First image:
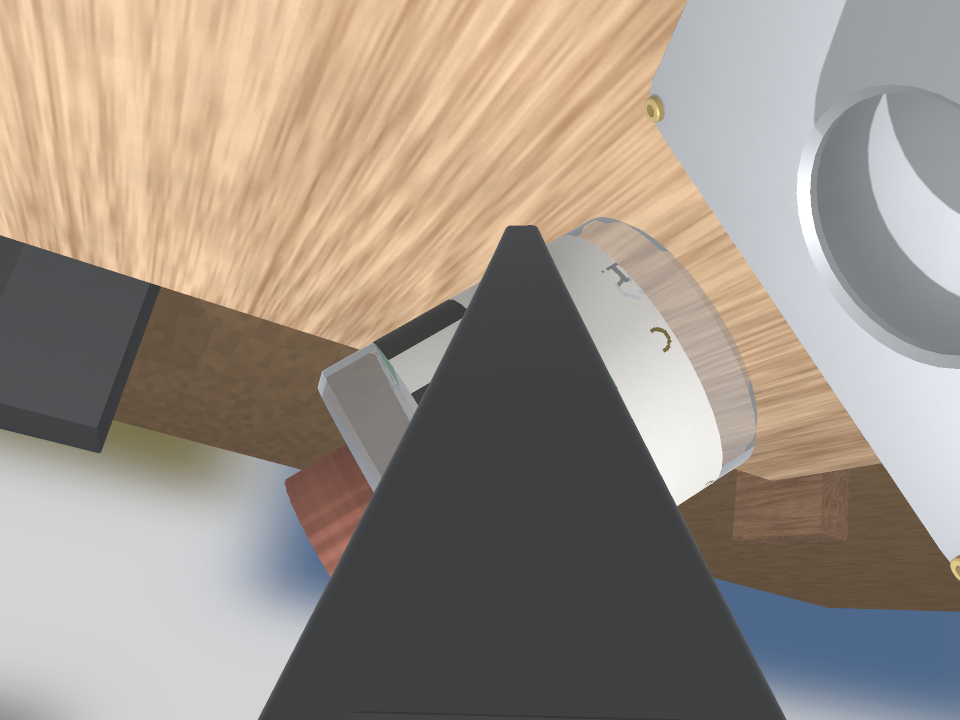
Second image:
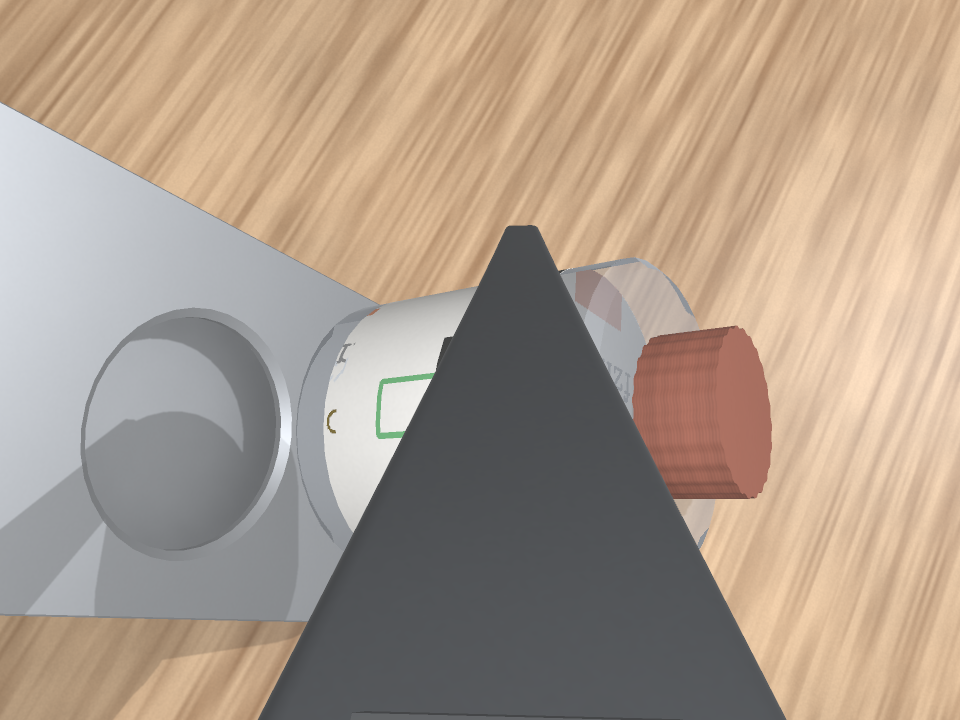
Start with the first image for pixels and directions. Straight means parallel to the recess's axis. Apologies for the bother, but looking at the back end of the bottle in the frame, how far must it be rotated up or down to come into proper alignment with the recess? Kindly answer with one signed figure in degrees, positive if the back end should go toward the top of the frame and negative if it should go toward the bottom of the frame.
+5°
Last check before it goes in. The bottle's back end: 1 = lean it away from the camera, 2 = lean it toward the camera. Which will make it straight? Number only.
2
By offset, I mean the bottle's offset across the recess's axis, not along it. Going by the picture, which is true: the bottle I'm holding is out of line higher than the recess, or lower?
higher
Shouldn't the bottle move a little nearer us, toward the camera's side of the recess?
Yes
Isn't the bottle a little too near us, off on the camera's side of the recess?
No
